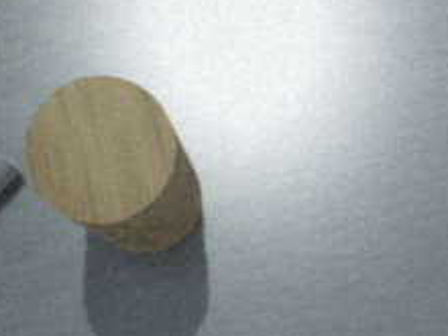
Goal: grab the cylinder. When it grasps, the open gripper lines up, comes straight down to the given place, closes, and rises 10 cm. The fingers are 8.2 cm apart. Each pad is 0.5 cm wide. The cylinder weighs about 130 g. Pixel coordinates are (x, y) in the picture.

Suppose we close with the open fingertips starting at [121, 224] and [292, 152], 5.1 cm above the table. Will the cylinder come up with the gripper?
No
